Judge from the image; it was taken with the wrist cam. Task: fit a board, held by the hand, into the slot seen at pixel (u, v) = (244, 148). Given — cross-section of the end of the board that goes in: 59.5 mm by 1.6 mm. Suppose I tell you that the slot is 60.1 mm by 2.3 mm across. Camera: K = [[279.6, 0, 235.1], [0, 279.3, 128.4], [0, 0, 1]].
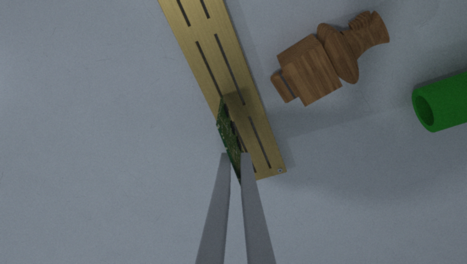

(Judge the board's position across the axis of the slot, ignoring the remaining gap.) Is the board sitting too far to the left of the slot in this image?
Yes
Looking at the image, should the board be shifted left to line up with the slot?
No
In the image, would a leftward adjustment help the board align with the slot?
No
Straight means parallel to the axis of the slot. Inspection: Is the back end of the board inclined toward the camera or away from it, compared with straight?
The back end is inclined 12° toward the camera.
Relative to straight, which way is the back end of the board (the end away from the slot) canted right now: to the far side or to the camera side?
Camera side
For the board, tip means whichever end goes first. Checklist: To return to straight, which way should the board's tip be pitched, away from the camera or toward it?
The tip should be pitched 12° toward the camera.
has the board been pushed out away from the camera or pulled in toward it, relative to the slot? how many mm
pulled in toward the camera, 25.5 mm
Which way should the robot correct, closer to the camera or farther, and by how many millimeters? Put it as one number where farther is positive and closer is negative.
+25.5 mm
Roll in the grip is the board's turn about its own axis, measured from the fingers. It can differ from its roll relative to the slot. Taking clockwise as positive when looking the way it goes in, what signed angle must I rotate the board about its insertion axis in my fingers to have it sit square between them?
19°
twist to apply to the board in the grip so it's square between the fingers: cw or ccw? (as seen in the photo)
cw
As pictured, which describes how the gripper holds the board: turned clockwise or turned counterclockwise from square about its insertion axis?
It's held turned counterclockwise from square.
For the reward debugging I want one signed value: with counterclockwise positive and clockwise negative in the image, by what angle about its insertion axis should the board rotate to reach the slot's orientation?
2°
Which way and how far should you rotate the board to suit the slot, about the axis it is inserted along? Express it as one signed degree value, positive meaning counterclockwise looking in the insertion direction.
+2°
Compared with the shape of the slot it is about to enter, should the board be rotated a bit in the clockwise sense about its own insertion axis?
No
